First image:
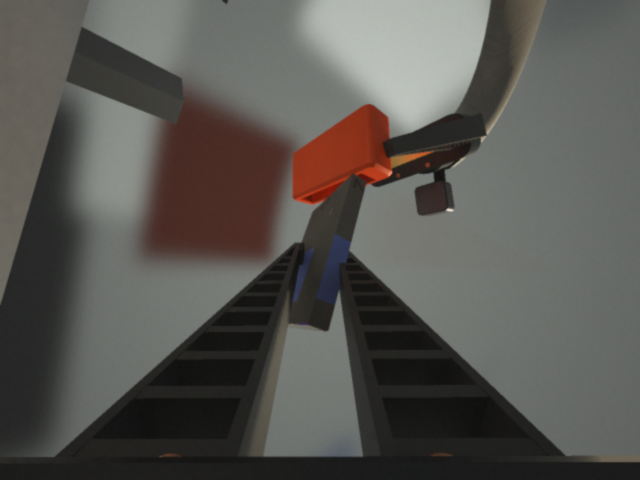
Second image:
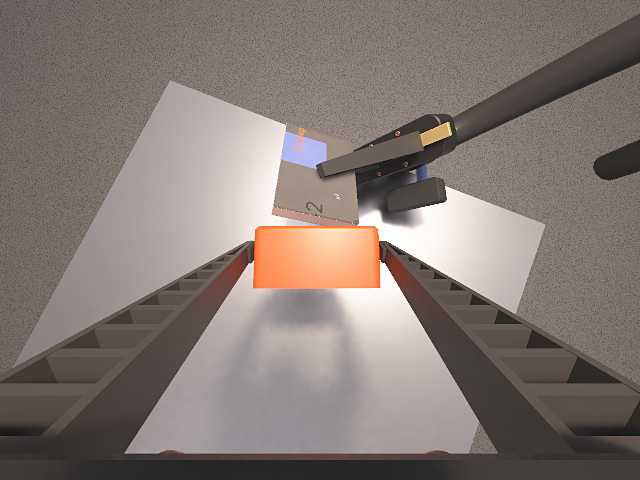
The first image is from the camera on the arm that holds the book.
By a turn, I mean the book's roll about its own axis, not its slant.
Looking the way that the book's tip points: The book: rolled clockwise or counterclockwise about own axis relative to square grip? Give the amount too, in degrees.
Clockwise, 27 degrees
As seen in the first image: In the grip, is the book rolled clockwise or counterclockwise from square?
Clockwise
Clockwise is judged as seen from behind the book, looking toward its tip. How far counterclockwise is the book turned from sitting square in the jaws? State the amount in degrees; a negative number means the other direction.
-27
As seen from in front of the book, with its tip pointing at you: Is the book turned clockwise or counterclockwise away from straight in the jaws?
Counterclockwise
